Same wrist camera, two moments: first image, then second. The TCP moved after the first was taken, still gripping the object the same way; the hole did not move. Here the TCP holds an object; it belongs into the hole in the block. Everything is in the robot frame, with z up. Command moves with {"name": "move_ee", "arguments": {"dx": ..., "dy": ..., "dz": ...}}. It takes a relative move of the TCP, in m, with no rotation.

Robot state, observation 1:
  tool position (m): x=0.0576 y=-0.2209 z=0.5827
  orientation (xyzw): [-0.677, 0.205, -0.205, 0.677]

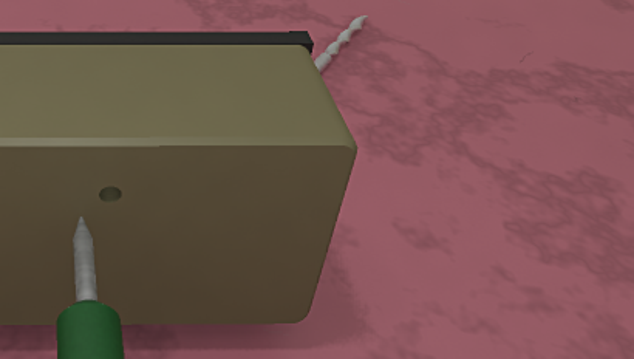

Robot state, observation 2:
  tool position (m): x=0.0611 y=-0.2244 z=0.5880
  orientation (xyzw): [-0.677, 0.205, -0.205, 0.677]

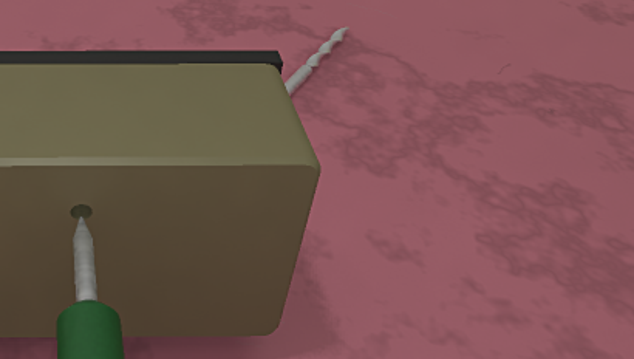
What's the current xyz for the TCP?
x=0.0611 y=-0.2244 z=0.5880
